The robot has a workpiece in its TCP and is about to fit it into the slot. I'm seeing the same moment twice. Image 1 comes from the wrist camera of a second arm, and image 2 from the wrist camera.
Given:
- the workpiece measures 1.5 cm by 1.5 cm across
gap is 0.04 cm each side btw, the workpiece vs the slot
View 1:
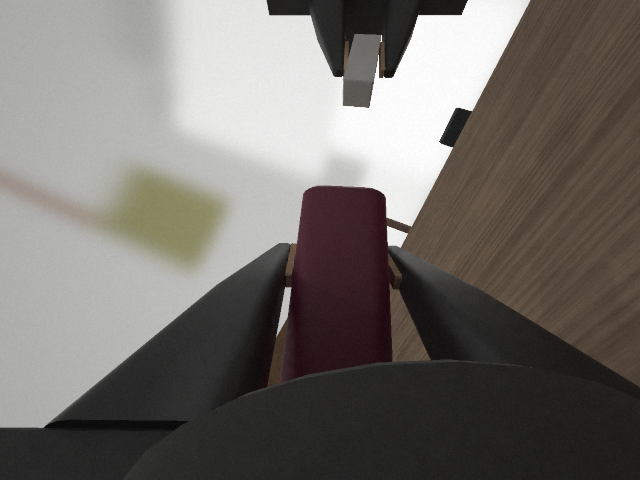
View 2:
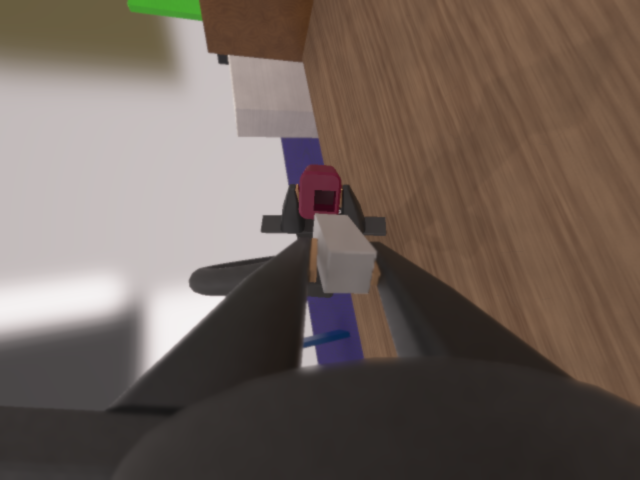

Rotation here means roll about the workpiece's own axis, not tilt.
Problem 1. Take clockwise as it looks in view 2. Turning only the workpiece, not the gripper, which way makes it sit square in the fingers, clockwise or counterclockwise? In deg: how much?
Counterclockwise, 2°
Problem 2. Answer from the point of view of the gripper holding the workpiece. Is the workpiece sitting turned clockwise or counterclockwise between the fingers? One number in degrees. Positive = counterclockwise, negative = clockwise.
-2
